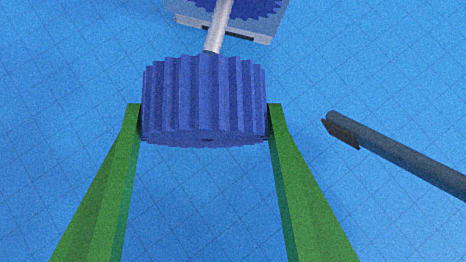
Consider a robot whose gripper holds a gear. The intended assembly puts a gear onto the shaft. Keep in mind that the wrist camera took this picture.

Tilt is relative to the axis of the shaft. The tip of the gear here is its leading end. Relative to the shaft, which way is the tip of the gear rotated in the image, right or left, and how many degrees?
Left, 15 degrees

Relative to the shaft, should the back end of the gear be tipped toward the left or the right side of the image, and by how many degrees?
Toward the left side, 15 degrees

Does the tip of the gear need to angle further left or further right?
Further right
